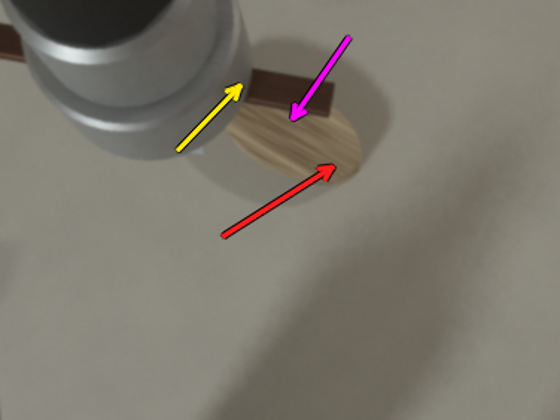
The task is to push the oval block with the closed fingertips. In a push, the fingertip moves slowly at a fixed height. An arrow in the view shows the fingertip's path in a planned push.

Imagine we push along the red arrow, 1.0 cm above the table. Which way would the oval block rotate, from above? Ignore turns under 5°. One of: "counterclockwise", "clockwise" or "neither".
counterclockwise
